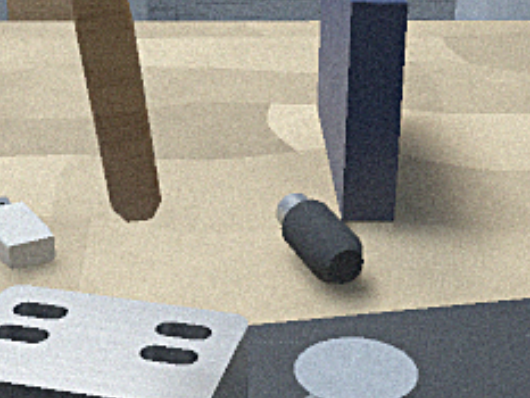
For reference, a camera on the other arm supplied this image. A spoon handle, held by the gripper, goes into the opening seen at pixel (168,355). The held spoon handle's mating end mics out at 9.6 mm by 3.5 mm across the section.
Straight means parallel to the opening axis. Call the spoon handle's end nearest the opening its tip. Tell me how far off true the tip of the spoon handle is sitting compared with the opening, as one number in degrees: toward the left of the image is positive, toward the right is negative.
-6°
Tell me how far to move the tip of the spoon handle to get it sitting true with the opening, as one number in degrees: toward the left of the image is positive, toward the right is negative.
6°
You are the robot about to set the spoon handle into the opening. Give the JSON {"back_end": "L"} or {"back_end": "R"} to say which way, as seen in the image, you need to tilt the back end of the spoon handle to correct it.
{"back_end": "R"}
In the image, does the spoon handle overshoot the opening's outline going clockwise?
No.
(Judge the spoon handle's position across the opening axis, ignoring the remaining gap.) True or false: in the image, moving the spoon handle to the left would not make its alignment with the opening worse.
False
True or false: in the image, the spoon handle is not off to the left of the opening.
False
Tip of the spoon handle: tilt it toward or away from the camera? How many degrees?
Toward, 19°
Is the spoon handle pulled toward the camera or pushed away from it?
pushed
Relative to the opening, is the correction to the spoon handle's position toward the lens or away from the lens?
Toward the lens
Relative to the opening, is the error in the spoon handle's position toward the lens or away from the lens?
Away from the lens
